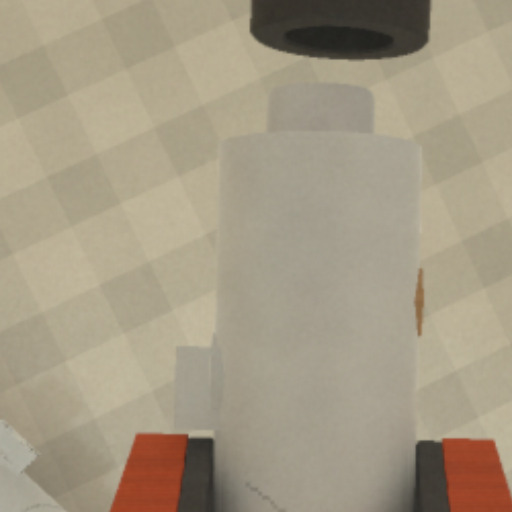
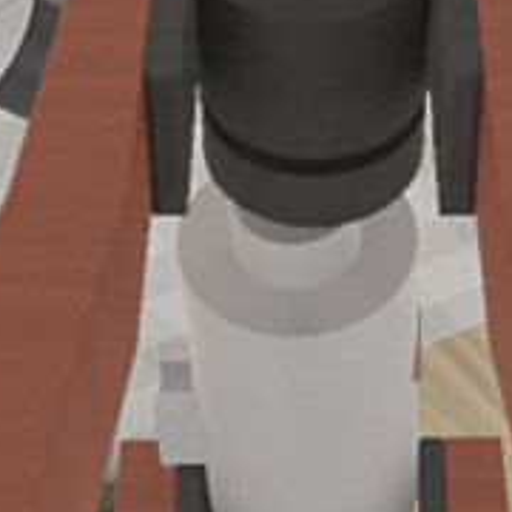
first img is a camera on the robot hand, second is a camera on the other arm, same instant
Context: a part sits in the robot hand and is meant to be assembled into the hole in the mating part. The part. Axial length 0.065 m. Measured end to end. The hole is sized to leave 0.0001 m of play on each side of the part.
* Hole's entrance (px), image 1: x=339, y=40
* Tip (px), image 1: x=320, y=92
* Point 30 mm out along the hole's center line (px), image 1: x=322, y=352
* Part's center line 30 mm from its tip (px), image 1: x=315, y=405
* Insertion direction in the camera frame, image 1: [0.05, -1.00, -0.04]
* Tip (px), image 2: x=294, y=195
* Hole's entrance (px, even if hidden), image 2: x=313, y=144
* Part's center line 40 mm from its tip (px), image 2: x=313, y=472
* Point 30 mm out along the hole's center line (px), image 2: x=313, y=370
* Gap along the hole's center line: 5.2 mm
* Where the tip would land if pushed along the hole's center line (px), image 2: x=294, y=151
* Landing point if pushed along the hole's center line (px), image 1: x=323, y=37
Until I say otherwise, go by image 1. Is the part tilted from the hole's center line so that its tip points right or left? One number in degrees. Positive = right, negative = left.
-2
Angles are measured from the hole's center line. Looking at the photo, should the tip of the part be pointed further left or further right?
It should be pointed further right.
